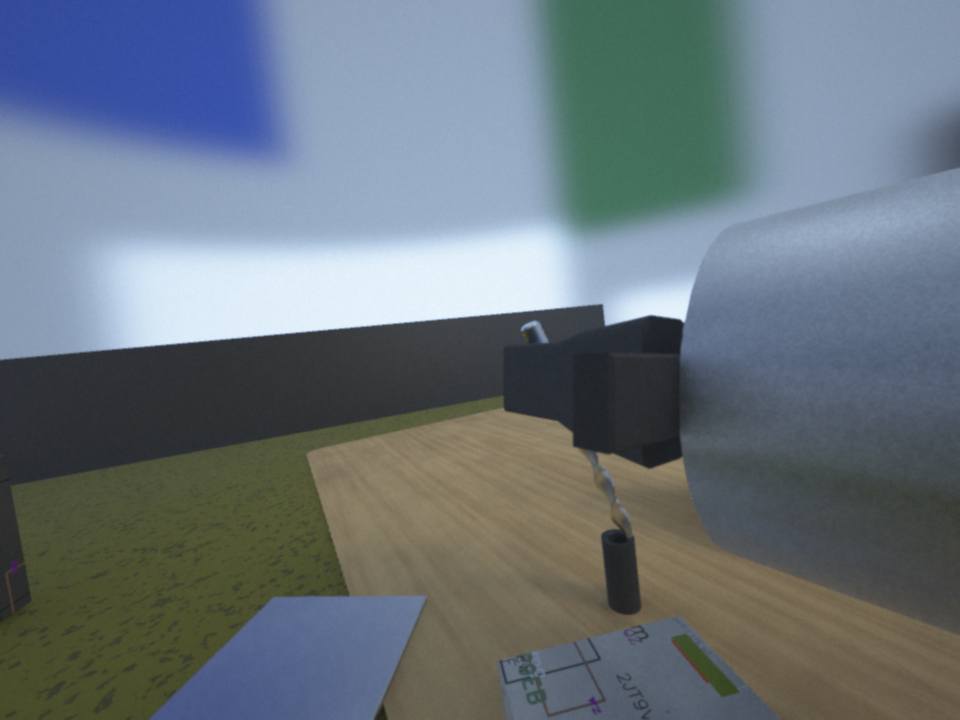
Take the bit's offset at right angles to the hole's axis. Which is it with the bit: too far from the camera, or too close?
Too close to the camera, 2 mm.
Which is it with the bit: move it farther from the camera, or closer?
Move it farther from the camera, 2 mm.
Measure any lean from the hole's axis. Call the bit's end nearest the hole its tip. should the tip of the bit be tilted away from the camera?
no
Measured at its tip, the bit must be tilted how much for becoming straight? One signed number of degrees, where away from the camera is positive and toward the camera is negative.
-14°
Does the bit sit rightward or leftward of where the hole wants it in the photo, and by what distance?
Rightward, 3 mm
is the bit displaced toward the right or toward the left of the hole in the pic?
toward the right
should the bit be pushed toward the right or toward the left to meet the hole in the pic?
toward the left
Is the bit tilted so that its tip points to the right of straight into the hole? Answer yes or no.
yes
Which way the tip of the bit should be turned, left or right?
It should be turned to the left.
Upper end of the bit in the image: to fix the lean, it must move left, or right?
right
